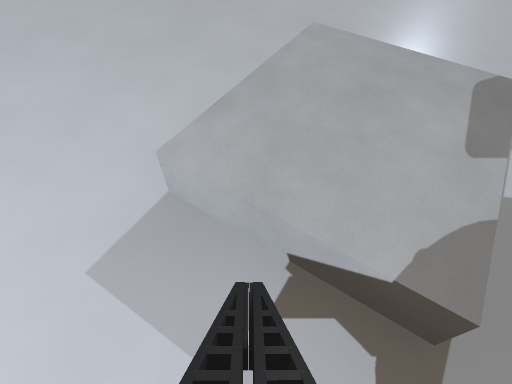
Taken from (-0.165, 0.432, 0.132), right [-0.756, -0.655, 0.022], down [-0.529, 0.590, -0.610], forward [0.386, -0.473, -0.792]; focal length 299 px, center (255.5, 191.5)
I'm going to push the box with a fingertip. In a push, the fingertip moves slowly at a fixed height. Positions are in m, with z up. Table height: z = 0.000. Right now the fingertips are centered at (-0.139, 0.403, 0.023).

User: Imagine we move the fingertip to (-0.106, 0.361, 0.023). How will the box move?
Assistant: It slides, and turns clockwise by about 10° (seen from above).
